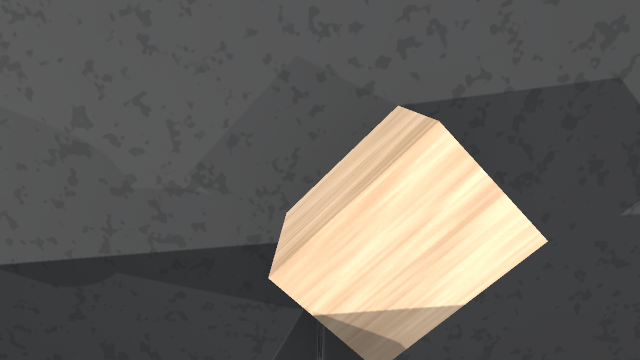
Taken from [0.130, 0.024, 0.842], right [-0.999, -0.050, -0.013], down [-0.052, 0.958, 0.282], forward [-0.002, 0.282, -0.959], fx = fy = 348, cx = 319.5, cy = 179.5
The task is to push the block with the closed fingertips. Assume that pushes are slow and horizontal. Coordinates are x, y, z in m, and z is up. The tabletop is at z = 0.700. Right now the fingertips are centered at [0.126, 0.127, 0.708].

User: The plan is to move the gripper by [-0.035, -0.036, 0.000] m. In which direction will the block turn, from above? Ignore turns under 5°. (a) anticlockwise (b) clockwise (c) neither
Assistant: a

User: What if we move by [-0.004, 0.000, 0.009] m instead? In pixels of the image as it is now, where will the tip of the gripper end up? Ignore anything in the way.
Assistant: [329, 329]
